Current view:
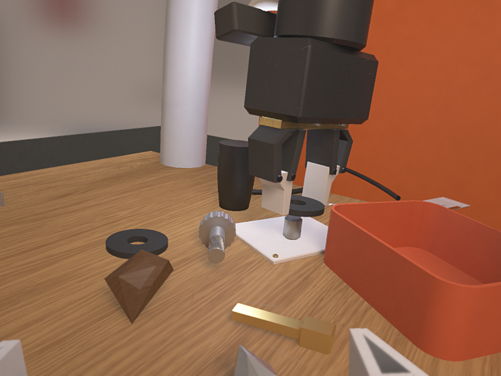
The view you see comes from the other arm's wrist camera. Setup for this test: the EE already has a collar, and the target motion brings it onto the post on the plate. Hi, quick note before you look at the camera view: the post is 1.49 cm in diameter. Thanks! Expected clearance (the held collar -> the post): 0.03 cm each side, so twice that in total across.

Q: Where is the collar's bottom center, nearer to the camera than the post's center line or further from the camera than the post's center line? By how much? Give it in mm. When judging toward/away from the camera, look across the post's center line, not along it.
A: Can't tell exactly from this view: somewhere between 8 mm nearer and 3 mm further. I'd look again from closer, or from another side.
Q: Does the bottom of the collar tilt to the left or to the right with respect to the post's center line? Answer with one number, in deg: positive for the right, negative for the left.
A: -2
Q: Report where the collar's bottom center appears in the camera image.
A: (296, 207)
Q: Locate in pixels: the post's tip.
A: (293, 216)
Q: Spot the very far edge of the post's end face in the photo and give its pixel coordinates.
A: (294, 214)
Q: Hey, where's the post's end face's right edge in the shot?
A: (300, 217)
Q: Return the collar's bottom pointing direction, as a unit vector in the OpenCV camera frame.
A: [-0.11, 0.96, 0.25]
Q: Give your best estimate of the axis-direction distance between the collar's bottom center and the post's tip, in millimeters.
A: 7 mm
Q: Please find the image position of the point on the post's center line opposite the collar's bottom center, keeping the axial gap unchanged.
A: (294, 208)
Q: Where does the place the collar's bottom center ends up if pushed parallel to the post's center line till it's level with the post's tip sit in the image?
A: (295, 216)
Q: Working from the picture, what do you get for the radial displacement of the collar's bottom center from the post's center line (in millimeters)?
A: 1 mm
